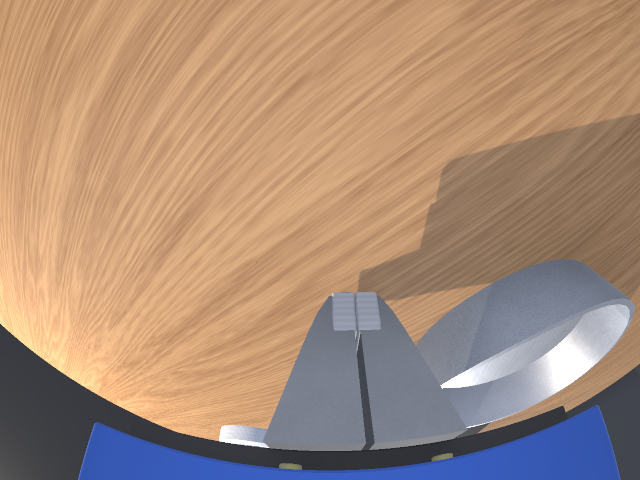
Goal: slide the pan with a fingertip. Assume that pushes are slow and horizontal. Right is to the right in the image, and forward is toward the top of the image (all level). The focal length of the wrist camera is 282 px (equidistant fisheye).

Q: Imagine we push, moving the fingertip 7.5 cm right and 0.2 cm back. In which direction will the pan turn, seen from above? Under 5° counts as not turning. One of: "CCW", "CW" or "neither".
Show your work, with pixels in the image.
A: The push goes from (352, 306) to (516, 302).
In the image, it goes mostly right.
The center of mass is at (509, 361). Projected to the push's height, it's at (507, 356).
The push's line passes above the center of mass.
Pushing right, above the center of mass, turns it clockwise.
Answer: CW

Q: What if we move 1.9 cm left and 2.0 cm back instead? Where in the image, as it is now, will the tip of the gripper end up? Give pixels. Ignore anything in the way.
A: (303, 335)
